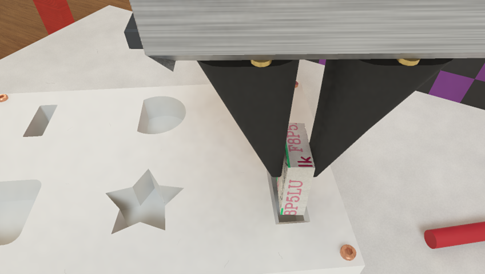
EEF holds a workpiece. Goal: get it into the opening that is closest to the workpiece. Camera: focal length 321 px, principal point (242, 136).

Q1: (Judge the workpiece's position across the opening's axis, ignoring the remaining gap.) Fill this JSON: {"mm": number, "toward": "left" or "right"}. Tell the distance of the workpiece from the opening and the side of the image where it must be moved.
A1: {"mm": 0.9, "toward": "left"}
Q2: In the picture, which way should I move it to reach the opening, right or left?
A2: left
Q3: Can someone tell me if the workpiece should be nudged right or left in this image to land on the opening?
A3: It should be nudged left.
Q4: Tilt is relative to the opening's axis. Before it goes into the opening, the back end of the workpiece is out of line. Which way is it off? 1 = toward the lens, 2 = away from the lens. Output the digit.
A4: 2
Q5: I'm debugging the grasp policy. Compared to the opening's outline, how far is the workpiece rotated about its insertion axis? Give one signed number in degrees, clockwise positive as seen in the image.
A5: 5°
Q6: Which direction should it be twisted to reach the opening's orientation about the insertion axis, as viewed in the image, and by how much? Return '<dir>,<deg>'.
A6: counterclockwise,5
